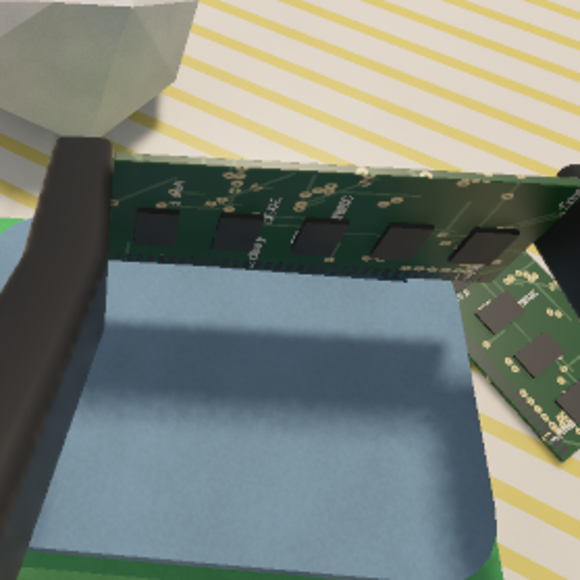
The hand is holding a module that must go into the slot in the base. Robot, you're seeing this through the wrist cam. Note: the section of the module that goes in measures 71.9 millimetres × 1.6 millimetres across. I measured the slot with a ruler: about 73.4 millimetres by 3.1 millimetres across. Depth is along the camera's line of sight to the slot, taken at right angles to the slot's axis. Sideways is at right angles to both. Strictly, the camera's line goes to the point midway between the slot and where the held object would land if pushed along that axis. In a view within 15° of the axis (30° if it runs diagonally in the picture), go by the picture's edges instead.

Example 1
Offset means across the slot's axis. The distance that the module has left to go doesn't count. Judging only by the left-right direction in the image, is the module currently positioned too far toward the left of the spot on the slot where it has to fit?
No
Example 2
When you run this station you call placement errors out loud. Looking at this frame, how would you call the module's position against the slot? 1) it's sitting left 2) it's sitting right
2
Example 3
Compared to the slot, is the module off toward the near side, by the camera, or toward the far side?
Toward the near side, 3.5 mm.
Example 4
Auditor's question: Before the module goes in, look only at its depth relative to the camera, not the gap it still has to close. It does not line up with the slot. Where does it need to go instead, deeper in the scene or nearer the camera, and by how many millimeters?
Deeper in the scene, 3.5 mm
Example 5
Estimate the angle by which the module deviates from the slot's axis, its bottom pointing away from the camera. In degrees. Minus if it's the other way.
0
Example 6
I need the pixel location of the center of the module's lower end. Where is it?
(297, 268)
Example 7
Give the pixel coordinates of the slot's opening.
(232, 261)
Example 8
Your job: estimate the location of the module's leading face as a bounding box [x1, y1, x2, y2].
[115, 253, 482, 282]
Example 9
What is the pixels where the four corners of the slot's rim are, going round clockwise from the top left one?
(61, 241), (405, 268), (407, 282), (60, 254)
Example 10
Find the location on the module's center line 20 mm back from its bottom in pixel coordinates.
(323, 221)
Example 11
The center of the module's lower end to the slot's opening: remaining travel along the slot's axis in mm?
17.3 mm
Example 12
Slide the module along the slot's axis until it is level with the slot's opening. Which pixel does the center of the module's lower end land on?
(279, 301)
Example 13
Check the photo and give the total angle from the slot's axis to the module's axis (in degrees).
0°
